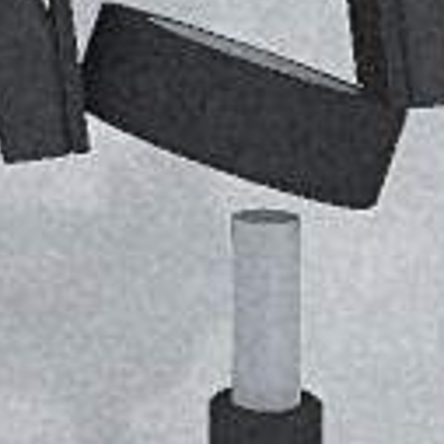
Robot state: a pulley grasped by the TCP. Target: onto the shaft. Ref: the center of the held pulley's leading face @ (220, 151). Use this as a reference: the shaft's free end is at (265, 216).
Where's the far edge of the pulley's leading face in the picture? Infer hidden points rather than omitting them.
(218, 133)

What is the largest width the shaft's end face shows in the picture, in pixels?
68 px

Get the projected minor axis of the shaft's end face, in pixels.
15 px

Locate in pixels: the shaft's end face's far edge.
(265, 208)

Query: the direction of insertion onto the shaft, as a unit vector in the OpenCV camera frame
[0.01, 1.00, 0.04]

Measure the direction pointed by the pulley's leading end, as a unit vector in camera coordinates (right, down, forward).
[-0.33, 0.94, -0.01]

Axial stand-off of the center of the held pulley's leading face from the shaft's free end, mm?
8 mm

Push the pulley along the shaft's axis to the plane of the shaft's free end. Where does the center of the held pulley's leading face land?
(220, 204)

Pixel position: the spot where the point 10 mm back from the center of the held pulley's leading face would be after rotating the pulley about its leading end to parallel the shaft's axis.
(220, 82)

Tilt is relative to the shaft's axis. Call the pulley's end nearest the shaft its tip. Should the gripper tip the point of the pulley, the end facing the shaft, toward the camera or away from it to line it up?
Away from it

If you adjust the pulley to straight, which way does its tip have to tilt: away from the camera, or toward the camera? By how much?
Away from the camera, 4.6 degrees

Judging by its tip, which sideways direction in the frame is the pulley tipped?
Left

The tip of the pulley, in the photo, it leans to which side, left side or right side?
left

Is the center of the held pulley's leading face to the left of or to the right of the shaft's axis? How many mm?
left, 6 mm

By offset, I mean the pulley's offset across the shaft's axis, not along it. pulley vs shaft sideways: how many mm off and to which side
6 mm, left

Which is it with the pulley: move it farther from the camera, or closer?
Move it closer to the camera, 7 mm.

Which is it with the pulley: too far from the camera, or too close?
Too far from the camera, 7 mm.
